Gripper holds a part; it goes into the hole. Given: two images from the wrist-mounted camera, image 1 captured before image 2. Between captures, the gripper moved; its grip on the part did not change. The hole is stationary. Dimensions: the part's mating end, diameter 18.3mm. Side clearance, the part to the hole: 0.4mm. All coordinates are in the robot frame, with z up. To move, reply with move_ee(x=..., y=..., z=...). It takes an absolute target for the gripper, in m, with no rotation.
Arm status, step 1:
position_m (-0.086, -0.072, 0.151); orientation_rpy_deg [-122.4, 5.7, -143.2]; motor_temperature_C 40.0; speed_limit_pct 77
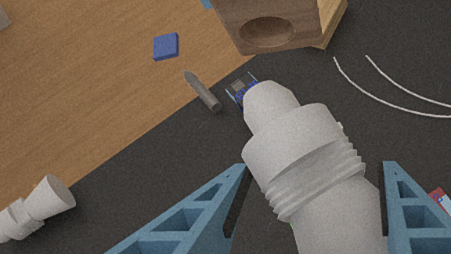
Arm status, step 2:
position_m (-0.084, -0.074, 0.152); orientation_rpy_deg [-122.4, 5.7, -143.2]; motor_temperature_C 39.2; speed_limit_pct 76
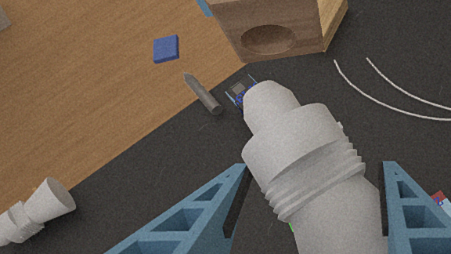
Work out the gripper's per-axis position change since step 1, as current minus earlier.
(0.002, -0.002, 0.001)
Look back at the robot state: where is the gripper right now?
(-0.084, -0.074, 0.152)
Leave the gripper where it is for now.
move_ee(x=-0.084, y=-0.074, z=0.152)
